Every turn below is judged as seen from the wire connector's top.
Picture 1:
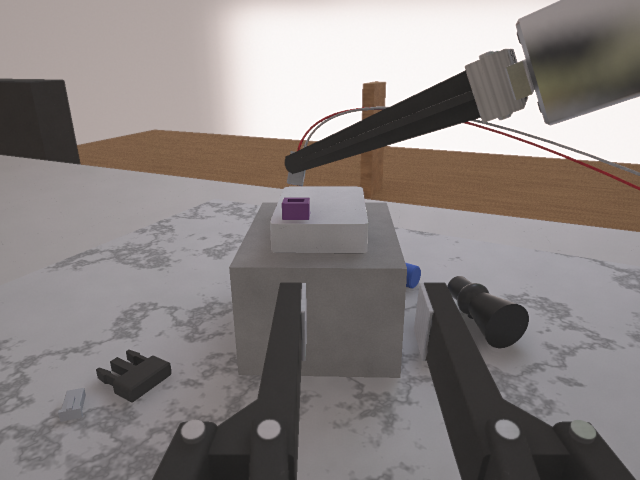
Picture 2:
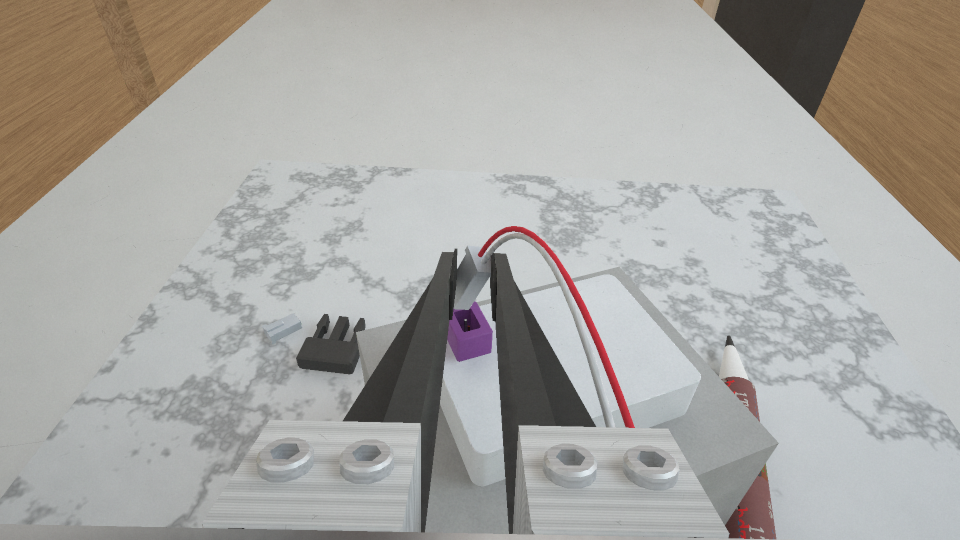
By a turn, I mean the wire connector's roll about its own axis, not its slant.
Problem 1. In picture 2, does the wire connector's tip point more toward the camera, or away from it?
away

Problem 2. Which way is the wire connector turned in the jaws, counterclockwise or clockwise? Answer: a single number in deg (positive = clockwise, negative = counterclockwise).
-19
